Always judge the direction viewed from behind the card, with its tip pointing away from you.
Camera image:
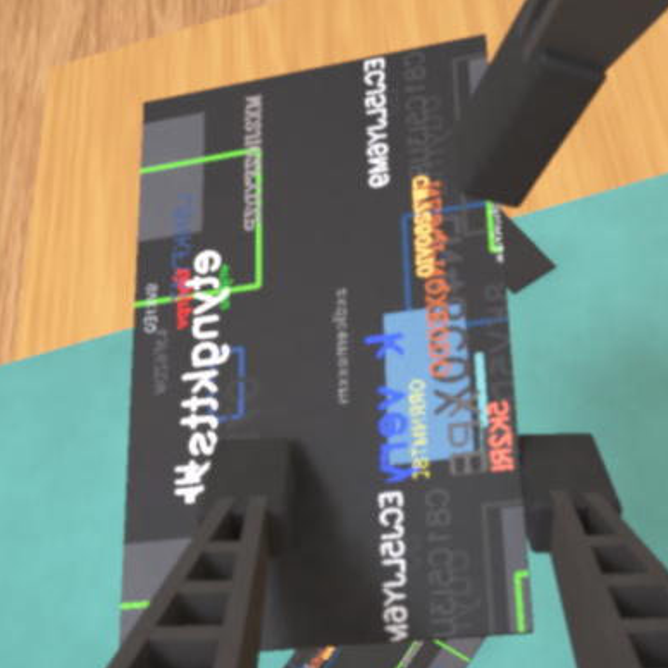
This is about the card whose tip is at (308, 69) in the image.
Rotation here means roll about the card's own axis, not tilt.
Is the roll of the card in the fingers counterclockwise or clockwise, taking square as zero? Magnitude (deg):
15.2° counterclockwise
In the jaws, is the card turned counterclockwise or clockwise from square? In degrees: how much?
15.2° counterclockwise
